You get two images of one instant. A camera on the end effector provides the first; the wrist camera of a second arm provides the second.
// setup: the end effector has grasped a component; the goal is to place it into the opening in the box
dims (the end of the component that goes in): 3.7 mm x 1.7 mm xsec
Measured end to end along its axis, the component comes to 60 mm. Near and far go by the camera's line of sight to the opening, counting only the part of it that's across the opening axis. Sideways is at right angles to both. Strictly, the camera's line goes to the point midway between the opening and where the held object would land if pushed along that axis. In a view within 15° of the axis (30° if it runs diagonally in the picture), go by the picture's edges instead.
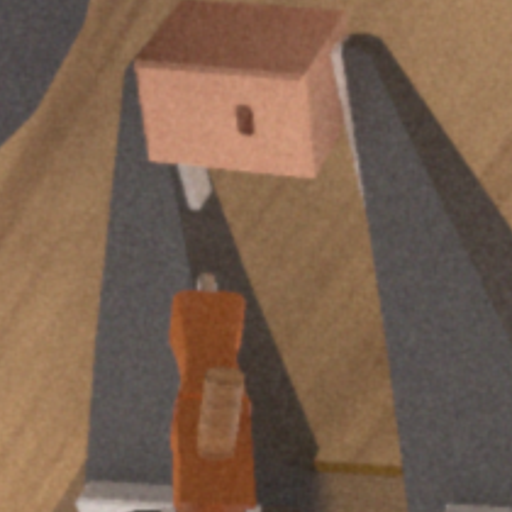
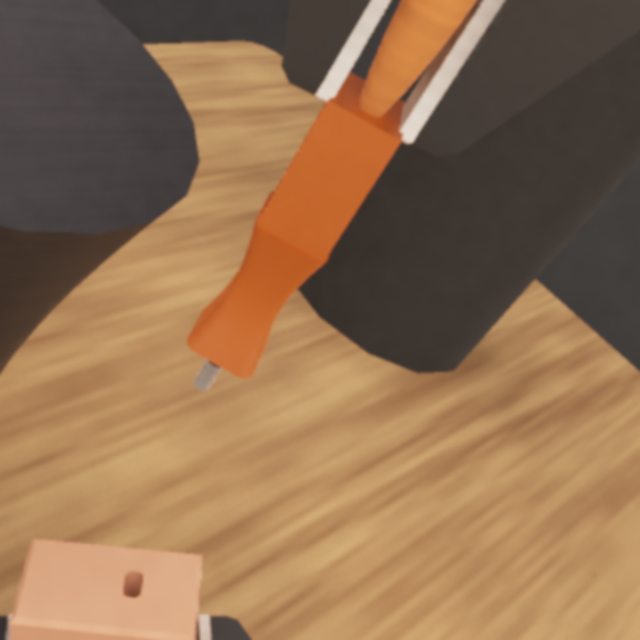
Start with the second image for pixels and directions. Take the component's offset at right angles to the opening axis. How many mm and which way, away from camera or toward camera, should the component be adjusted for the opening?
0.9 mm away from the camera.

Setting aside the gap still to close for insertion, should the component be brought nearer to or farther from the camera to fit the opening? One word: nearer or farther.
farther

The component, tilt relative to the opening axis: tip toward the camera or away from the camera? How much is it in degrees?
away, 6°

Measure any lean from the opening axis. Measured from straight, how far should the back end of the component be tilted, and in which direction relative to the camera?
6°, away from the camera

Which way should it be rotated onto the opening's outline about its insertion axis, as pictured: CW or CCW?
CCW

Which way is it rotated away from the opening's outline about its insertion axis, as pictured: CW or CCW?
CW

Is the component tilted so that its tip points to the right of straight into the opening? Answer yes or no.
no

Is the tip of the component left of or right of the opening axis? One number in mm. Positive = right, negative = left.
6.7

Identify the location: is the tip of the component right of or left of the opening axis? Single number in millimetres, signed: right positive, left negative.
6.7
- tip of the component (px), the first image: (205, 287)
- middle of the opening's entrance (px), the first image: (244, 120)
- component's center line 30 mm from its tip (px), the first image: (213, 504)
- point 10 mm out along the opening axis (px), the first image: (215, 166)
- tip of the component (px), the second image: (204, 379)
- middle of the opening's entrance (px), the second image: (133, 584)
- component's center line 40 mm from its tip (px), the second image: (419, 27)
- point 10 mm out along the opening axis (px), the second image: (134, 522)
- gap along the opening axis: 31.1 mm
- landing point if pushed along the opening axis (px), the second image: (190, 592)
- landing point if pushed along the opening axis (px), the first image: (300, 128)

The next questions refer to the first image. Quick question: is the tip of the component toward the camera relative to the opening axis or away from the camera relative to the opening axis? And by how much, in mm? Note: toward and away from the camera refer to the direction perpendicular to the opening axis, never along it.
toward, 3.2 mm

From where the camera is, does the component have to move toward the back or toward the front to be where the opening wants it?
back

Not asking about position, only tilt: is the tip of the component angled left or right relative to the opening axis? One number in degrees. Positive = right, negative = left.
-20

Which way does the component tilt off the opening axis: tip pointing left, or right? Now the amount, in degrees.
left, 20°
